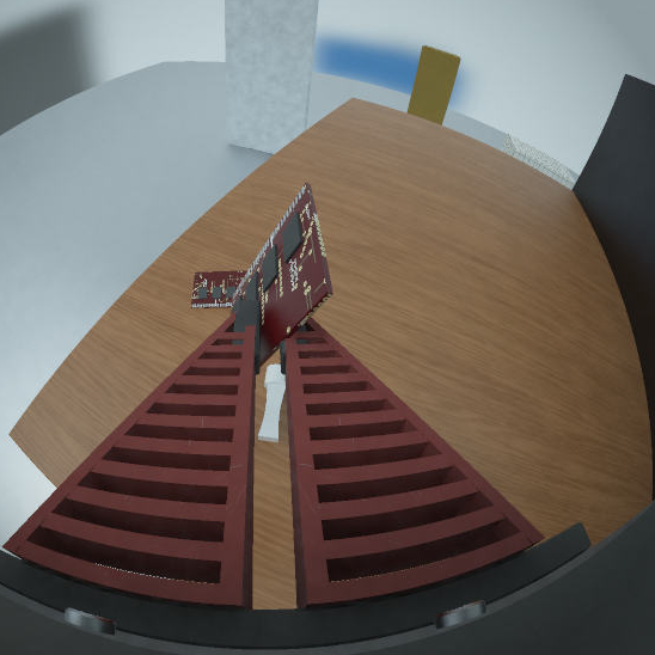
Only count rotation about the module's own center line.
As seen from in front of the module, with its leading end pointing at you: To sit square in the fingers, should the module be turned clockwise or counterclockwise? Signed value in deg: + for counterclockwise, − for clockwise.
-27
